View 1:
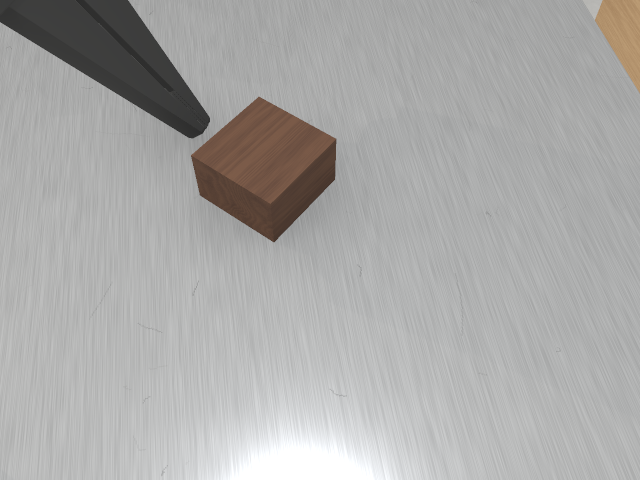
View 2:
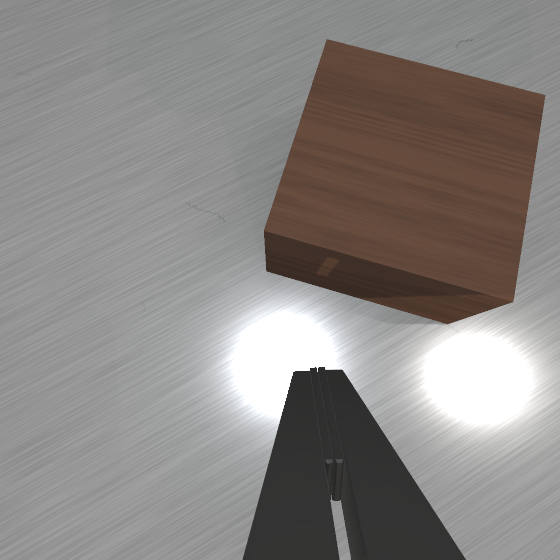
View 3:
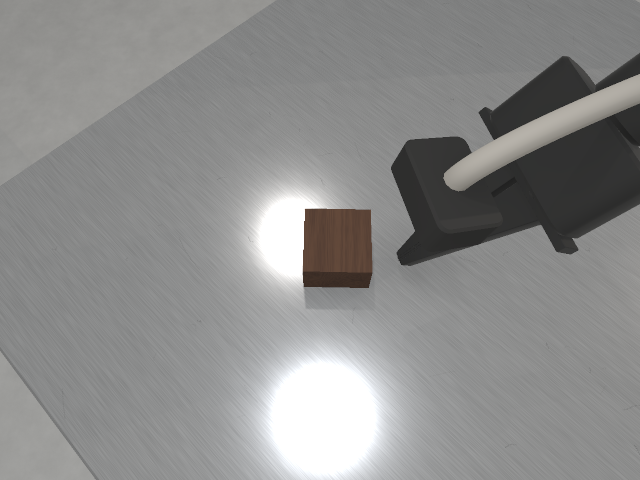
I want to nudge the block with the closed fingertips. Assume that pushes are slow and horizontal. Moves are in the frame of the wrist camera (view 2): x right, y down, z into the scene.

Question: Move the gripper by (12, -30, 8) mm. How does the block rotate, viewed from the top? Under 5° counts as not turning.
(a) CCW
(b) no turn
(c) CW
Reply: b

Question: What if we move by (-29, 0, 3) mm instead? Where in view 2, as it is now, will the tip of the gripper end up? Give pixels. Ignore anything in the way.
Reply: (191, 381)
